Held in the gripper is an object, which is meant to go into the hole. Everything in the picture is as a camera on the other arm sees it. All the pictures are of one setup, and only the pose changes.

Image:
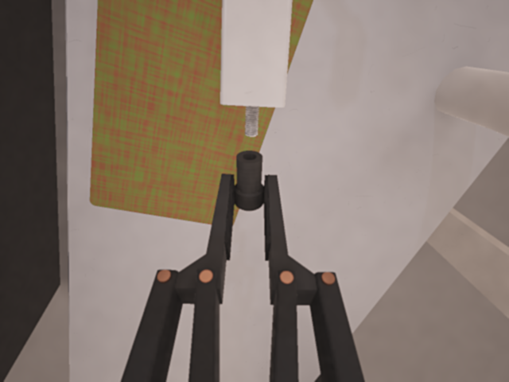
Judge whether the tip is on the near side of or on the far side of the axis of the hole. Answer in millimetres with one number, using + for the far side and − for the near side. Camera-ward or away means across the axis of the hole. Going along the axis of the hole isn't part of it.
1.0
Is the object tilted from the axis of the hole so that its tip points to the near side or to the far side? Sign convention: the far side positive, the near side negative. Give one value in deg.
-3
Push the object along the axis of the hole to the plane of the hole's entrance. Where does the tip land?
(250, 155)
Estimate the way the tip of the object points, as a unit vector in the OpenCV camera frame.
[-0.05, 0.83, 0.55]

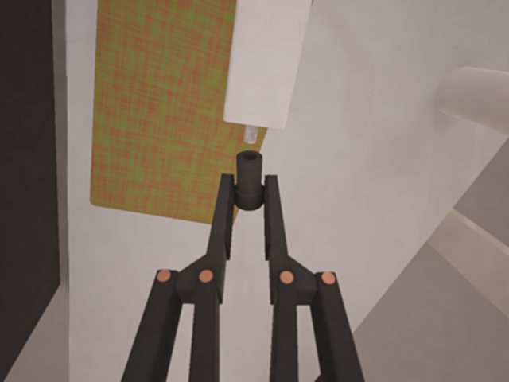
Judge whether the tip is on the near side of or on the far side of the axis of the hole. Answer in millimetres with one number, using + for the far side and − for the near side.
4.1
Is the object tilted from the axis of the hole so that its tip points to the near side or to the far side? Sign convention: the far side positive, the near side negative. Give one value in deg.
10
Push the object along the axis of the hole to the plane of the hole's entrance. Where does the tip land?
(249, 152)
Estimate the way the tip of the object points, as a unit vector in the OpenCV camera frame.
[-0.15, 0.68, 0.72]

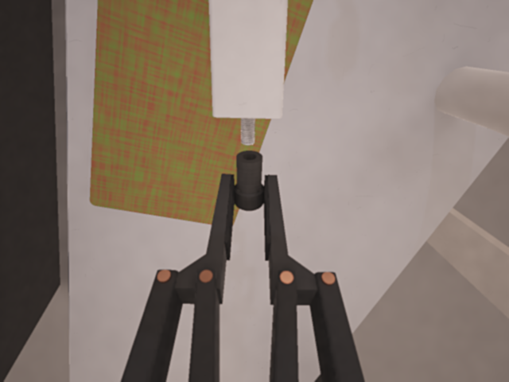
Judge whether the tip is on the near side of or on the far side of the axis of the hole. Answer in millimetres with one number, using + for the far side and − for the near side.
-6.8
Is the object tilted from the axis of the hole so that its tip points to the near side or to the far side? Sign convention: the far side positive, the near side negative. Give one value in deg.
2
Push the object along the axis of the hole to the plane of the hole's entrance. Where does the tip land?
(247, 163)
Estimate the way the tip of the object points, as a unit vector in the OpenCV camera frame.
[-0.02, 0.78, 0.62]

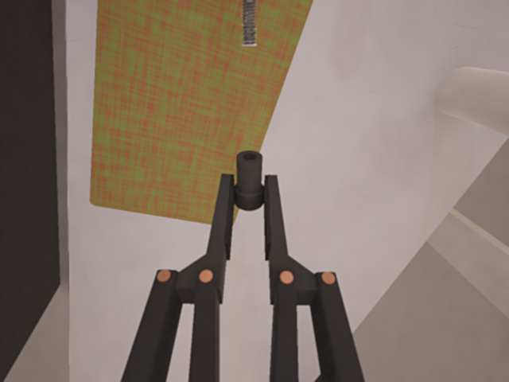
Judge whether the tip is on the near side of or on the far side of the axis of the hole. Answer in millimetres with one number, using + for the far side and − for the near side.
2.9
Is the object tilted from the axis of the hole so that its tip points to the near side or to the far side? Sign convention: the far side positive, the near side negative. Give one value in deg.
-4
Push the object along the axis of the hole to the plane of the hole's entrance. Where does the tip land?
(248, 153)
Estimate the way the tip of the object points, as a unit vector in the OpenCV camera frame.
[0.01, 0.85, 0.53]
